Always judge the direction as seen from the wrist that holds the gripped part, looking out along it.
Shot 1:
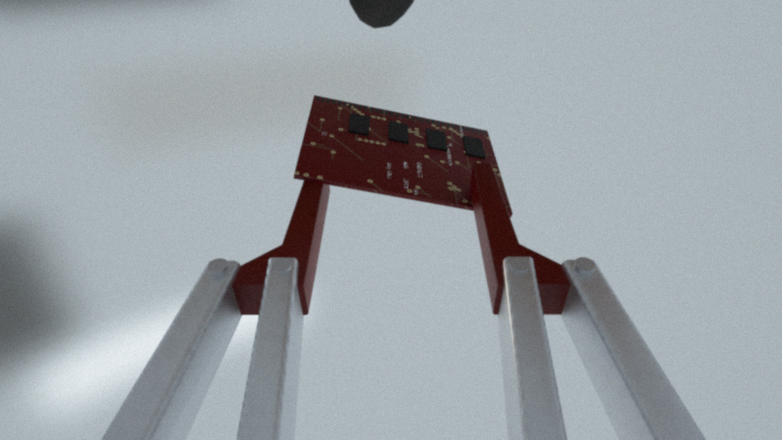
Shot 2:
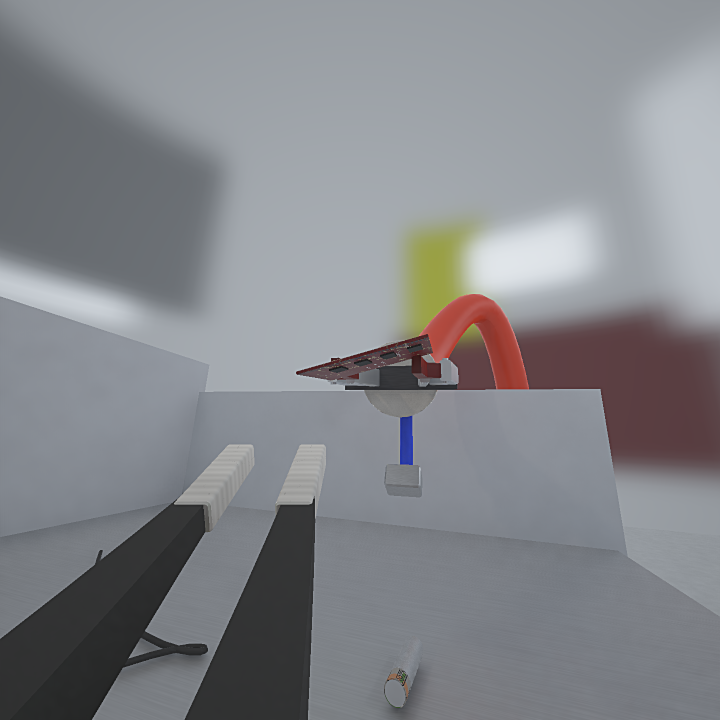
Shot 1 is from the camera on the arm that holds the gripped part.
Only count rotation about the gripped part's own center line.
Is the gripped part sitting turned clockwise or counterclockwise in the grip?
Clockwise
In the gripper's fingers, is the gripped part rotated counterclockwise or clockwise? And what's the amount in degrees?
Clockwise, 14°
